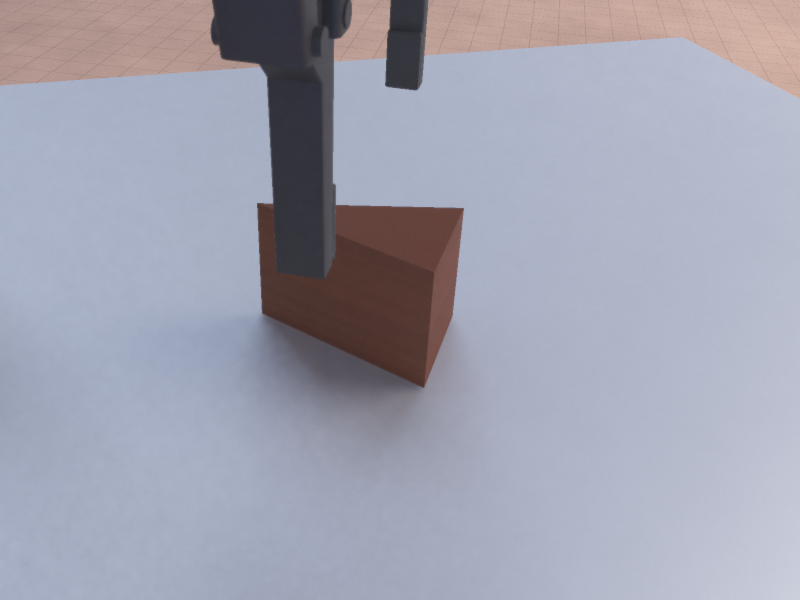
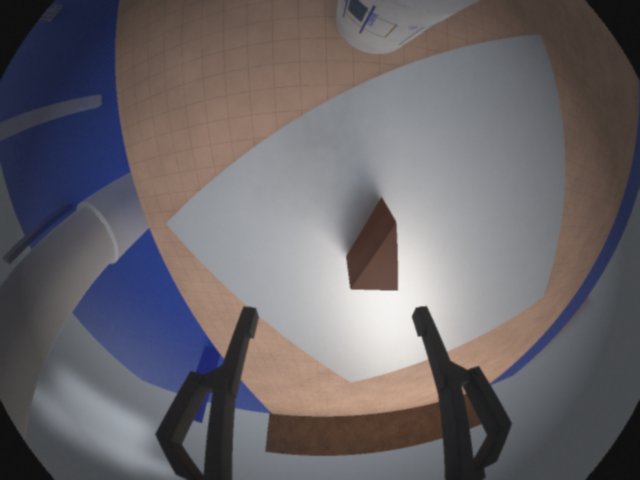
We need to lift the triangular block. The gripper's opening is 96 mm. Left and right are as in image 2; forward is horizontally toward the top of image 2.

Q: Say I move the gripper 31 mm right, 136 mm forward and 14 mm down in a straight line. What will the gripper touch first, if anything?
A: Nothing
